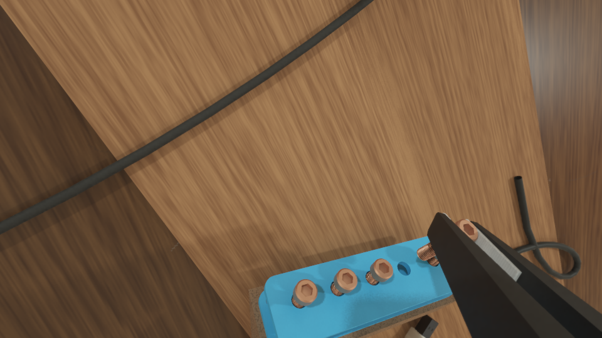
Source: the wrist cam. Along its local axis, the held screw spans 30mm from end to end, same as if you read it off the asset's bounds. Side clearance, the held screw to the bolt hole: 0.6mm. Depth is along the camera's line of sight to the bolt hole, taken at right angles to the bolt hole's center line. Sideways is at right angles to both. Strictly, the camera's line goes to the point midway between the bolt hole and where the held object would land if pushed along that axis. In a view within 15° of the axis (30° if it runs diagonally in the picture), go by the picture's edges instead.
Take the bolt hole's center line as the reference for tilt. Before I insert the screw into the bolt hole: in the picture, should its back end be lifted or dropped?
Lifted
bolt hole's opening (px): [404, 268]
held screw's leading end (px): [422, 254]
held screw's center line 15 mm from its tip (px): [443, 243]
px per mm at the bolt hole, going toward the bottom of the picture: 2.2
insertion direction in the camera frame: [-0.24, 0.62, 0.75]
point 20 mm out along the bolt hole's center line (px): [425, 251]
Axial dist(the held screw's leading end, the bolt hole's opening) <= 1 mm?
no
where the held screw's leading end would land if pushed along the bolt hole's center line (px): [405, 267]
